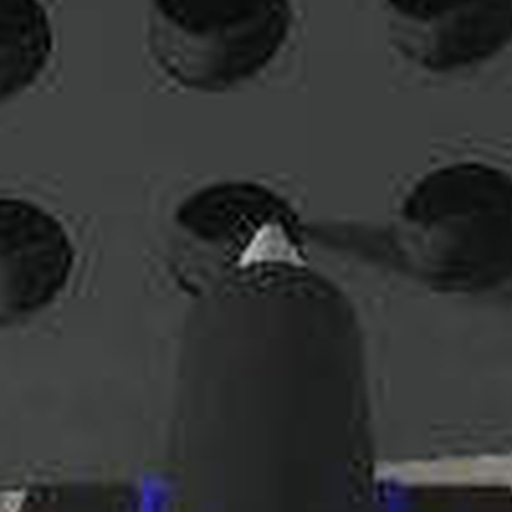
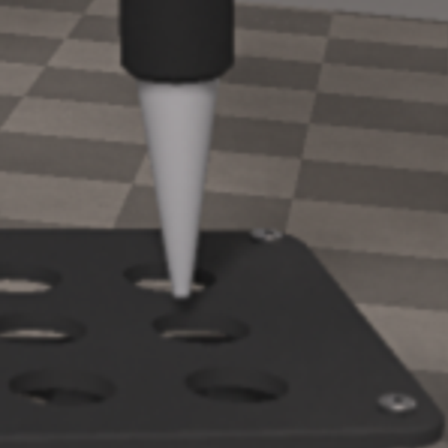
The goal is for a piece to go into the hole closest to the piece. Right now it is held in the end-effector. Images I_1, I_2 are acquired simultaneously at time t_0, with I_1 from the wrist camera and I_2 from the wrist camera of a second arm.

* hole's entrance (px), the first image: (234, 246)
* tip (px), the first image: (270, 235)
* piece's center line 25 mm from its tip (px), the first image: (270, 334)
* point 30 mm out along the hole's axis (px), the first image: (250, 403)
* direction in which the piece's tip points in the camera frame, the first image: [0.00, -0.27, 0.96]
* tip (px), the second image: (181, 293)
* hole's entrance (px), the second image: (201, 327)
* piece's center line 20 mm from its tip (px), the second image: (178, 130)
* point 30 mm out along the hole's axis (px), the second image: (220, 76)
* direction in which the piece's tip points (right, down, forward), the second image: [-0.02, 0.94, 0.34]
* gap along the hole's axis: 3.2 mm
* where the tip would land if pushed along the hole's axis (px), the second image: (179, 319)
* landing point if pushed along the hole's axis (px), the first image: (268, 220)
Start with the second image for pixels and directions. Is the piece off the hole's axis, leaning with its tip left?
no
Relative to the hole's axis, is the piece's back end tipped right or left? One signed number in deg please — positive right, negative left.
-4.7
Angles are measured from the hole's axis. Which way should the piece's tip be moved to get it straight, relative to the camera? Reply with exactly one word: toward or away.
toward
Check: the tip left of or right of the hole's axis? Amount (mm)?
2.6 mm left
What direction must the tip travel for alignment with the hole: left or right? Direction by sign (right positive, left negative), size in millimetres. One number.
2.6
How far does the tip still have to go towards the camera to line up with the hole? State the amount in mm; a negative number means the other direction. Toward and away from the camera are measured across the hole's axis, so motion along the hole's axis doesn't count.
2.4
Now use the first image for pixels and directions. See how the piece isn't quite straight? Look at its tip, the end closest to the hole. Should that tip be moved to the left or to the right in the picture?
Left
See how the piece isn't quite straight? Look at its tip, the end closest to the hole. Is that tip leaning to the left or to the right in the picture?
Right
